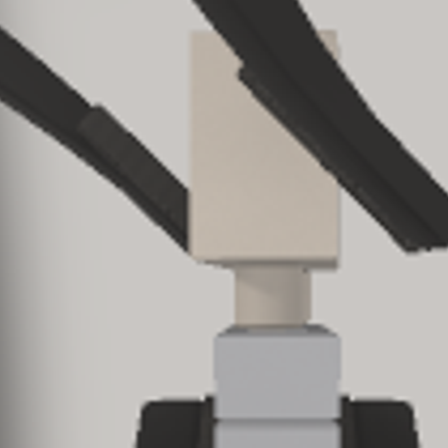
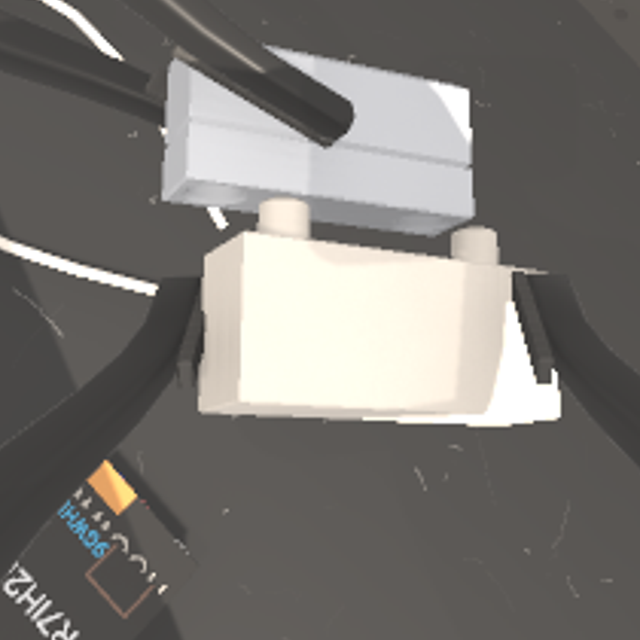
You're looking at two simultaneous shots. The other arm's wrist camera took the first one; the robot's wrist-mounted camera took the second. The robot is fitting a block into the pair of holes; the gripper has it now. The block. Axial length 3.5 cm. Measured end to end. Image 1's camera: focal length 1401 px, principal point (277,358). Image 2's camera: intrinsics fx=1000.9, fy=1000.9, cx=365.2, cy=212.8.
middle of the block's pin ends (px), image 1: (276,325)
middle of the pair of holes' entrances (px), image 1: (277,328)
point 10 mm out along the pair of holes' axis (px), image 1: (277,252)
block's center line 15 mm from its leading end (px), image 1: (276,218)
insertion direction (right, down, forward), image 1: [0.00, 1.00, 0.04]
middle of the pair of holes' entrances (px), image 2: (322,210)
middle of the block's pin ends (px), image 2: (383,218)
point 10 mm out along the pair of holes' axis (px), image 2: (322,265)
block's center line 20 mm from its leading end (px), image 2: (385,328)
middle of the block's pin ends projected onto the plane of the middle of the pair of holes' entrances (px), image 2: (383,218)
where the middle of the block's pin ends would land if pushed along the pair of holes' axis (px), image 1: (276,327)
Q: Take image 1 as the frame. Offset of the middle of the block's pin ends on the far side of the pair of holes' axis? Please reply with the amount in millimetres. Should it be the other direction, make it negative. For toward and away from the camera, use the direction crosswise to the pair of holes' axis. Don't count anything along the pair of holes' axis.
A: 12
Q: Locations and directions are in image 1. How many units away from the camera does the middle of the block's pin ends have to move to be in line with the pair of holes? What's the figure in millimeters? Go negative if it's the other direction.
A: -12
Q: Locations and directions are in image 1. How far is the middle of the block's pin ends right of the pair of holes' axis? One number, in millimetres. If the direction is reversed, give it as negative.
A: 0
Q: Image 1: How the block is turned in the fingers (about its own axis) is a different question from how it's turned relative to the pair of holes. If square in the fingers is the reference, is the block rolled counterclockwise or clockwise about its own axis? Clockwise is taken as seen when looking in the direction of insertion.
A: clockwise
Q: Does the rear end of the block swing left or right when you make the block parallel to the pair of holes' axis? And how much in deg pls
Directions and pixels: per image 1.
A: 0°
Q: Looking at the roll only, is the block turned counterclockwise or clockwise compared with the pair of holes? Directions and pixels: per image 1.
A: clockwise
